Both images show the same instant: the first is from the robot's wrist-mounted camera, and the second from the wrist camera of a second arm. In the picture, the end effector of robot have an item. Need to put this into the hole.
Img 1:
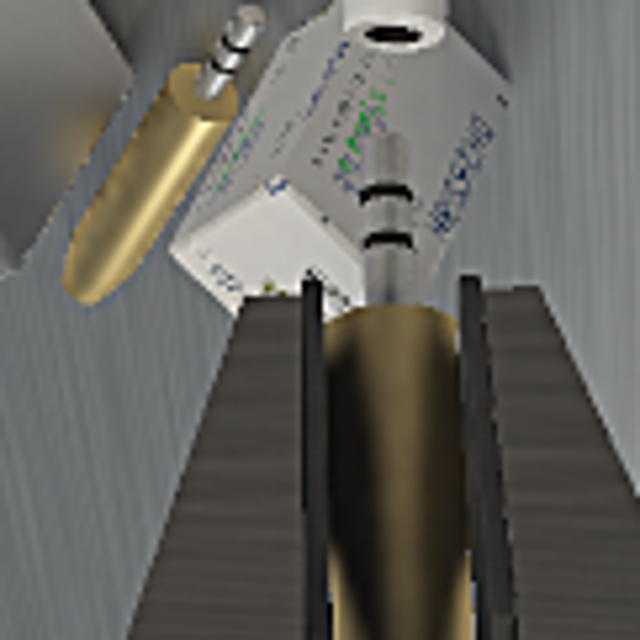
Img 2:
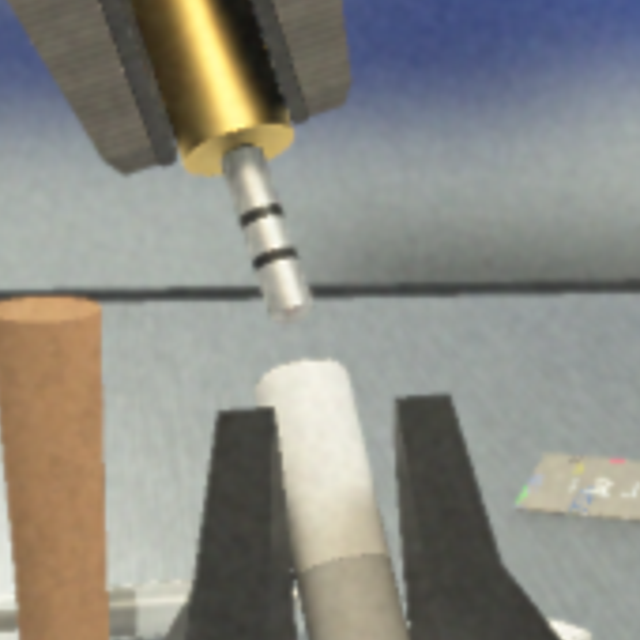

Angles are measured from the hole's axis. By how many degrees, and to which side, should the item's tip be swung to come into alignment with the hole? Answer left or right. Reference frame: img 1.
5 degrees, right
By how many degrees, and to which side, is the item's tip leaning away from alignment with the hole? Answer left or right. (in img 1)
5 degrees, left
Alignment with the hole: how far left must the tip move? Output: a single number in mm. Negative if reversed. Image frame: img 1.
-0.4
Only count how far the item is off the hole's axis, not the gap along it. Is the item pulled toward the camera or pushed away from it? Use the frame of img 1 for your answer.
pushed
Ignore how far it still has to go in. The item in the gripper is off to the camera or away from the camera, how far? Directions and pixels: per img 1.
Away from the camera, 3.7 mm.
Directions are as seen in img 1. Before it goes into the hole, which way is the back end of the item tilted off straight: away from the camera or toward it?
The back end is tilted 9° toward the camera.
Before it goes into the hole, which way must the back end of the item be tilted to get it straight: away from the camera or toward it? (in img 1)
The back end must be tilted 9° away from the camera.
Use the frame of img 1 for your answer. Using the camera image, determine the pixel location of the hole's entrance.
[393, 34]
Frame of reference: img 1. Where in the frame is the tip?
[383, 137]
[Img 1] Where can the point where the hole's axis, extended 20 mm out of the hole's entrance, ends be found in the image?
[380, 321]
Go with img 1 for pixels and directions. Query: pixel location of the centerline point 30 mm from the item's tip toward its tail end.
[400, 563]
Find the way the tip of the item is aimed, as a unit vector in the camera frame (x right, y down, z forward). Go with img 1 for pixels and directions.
[-0.03, -0.88, 0.47]
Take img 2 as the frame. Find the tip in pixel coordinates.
[294, 318]
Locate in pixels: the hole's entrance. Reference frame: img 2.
[299, 378]
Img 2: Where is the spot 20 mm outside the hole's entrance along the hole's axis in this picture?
[245, 139]
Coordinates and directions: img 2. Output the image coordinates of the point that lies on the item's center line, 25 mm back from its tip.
[196, 20]
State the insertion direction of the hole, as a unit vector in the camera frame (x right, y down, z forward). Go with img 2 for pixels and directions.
[0.23, 0.94, -0.25]
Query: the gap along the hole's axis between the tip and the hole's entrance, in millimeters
6.3 mm
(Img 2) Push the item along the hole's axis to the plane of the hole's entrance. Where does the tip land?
[311, 394]
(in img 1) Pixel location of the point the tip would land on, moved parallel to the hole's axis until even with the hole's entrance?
[387, 50]
